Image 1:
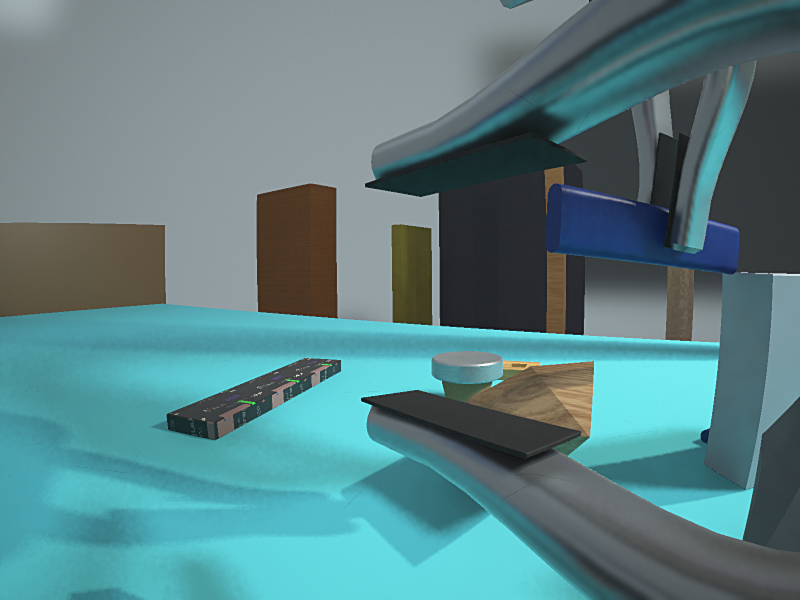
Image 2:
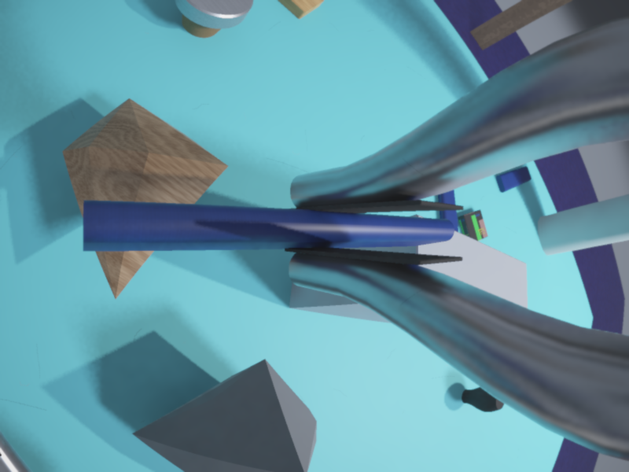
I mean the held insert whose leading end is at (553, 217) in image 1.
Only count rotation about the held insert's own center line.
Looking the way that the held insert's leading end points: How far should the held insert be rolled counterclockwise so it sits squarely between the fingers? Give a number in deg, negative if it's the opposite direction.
9.3
